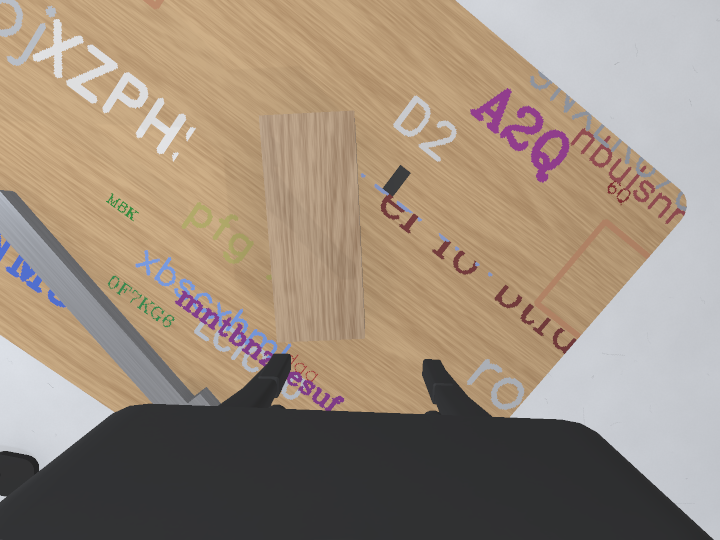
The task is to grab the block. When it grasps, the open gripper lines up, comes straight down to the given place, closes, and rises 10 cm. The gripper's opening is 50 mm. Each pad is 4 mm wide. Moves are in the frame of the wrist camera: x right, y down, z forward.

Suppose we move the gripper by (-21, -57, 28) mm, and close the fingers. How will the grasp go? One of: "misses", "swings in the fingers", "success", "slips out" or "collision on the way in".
misses
